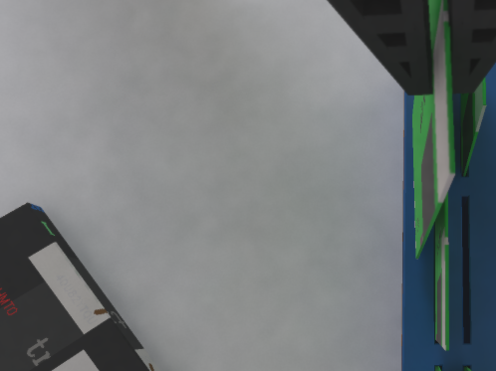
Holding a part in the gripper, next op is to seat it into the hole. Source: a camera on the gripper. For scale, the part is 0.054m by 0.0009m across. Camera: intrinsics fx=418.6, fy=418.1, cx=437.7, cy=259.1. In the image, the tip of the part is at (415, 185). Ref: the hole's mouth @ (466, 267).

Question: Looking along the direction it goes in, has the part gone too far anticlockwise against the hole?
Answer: Yes
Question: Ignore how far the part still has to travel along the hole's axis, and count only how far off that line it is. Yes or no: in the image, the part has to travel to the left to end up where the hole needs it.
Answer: No
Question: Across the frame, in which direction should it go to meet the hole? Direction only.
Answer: right
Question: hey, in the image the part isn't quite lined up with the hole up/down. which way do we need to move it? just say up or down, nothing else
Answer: down
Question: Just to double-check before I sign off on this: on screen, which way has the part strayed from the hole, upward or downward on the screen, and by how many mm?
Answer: Upward, 29 mm
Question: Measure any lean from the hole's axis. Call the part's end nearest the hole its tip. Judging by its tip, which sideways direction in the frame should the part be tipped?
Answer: Right
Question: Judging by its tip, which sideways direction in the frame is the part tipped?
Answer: Left
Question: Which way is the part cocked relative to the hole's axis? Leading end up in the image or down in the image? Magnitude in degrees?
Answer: 0 degrees
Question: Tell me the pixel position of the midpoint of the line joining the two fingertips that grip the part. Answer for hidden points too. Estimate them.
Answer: (440, 79)
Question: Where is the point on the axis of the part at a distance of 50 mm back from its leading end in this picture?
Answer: (427, 120)
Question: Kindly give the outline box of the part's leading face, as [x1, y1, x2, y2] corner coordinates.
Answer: [412, 120, 418, 255]
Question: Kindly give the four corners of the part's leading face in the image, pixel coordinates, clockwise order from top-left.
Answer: (412, 120), (414, 120), (418, 255), (415, 255)
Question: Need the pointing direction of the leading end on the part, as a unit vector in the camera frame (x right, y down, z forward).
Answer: [-0.11, 0.15, 0.98]
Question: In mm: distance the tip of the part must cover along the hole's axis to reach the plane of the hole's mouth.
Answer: Unclear from nearly end-on: about 0 to 12 mm. A look from the side would help.
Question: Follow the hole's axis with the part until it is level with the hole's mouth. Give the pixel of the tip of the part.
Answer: (415, 191)
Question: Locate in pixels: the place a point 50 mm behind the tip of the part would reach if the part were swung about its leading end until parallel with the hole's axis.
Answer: (412, 119)
